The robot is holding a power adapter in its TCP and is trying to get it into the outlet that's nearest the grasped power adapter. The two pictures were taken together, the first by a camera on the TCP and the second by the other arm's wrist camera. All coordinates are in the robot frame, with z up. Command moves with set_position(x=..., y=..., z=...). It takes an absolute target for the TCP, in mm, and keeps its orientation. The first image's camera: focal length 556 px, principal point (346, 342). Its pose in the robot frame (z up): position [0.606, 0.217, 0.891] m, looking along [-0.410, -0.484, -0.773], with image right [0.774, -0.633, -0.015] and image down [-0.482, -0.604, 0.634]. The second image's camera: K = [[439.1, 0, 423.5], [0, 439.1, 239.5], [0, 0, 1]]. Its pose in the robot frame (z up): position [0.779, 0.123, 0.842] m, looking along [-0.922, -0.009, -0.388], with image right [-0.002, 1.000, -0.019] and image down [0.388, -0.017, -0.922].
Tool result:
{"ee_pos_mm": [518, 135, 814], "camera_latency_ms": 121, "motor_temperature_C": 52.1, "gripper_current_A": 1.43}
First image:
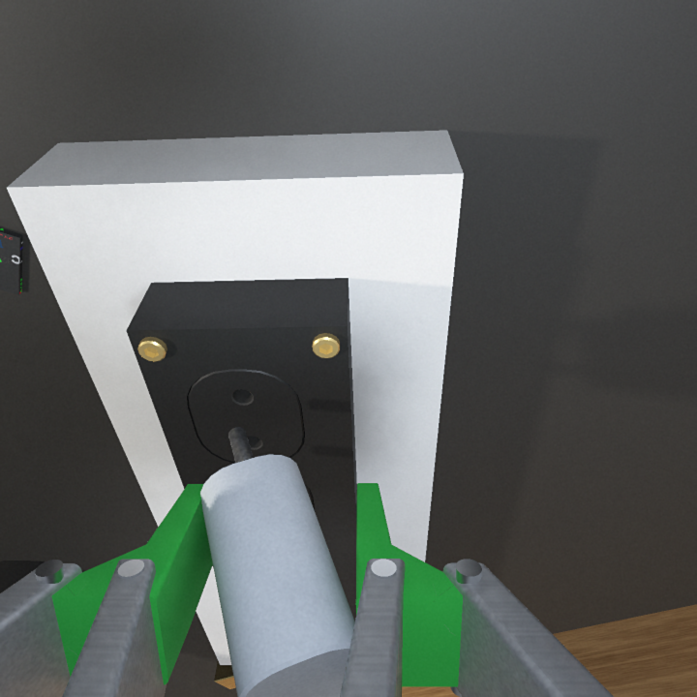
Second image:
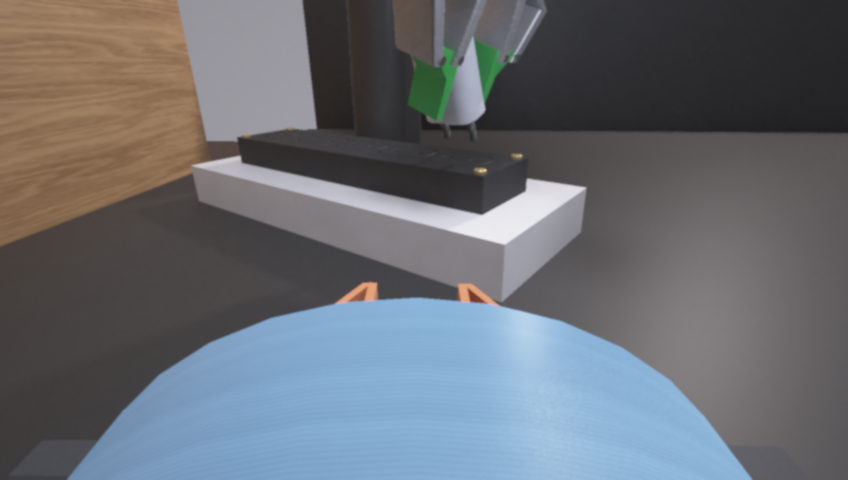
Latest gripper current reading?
1.43 A

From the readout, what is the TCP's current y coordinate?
135 mm

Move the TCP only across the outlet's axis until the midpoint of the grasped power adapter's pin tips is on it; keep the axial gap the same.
set_position(x=518, y=135, z=814)
